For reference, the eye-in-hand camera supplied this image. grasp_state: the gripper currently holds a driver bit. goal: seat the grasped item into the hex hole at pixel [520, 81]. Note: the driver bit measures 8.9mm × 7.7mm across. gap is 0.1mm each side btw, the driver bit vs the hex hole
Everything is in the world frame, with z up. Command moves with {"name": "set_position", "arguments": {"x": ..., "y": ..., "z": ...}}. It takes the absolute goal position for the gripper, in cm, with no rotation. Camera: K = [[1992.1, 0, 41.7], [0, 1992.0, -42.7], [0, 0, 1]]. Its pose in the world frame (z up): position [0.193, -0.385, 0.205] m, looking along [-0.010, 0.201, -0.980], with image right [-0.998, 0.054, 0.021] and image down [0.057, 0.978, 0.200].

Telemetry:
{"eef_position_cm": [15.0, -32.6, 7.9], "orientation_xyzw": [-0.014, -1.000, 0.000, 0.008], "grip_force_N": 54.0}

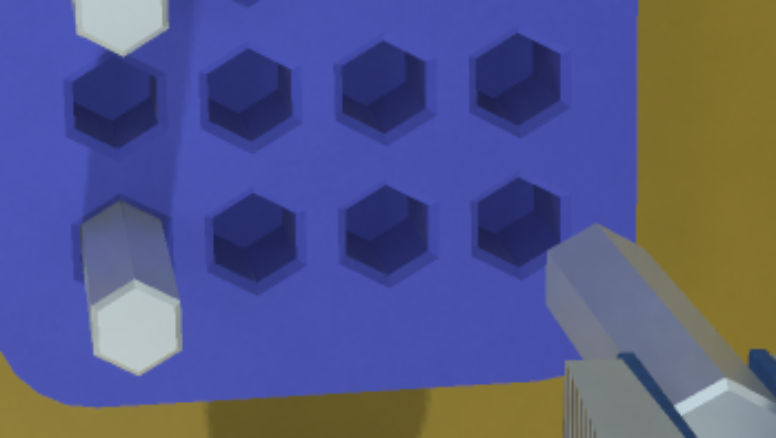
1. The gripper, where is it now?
[15.0, -32.6, 7.9]
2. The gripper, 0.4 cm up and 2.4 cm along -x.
{"name": "set_position", "arguments": {"x": 12.6, "y": -32.6, "z": 8.3}}
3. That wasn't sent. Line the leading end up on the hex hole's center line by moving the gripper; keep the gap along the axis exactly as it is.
{"name": "set_position", "arguments": {"x": 14.8, "y": -33.3, "z": 7.9}}
